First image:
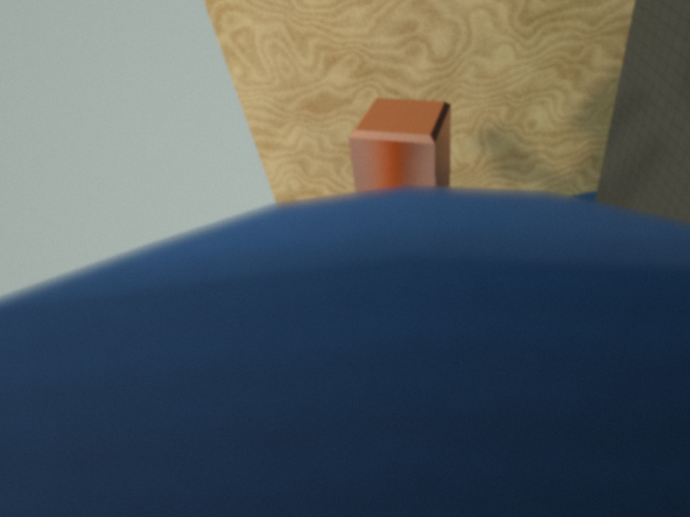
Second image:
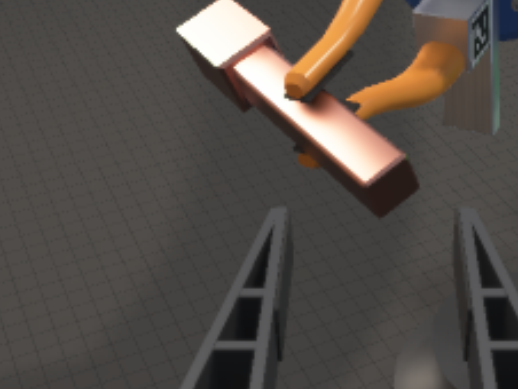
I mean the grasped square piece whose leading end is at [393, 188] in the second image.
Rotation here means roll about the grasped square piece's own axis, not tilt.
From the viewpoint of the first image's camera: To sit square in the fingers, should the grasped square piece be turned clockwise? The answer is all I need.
no

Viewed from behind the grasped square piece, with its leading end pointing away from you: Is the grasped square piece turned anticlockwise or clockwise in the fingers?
clockwise

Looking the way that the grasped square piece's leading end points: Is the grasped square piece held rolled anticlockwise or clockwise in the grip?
clockwise
